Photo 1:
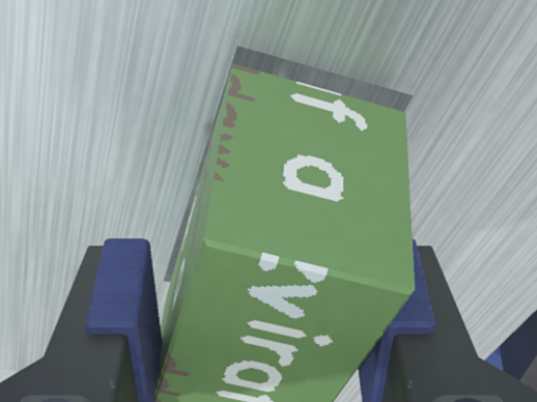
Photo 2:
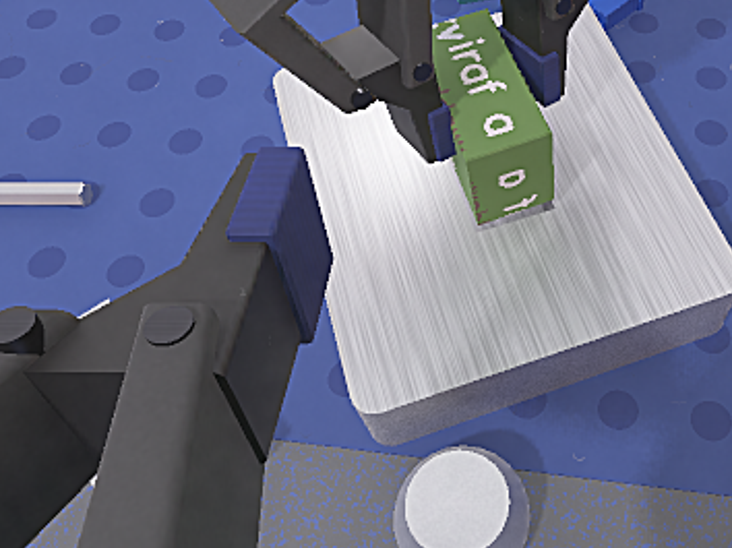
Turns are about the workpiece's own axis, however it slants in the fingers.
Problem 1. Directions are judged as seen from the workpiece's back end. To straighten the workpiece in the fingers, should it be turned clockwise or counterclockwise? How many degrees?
counterclockwise, 15°
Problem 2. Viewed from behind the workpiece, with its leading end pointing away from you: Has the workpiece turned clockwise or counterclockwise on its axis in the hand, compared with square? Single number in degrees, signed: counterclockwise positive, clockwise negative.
-15
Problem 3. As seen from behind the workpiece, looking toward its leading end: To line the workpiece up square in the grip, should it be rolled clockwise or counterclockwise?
counterclockwise
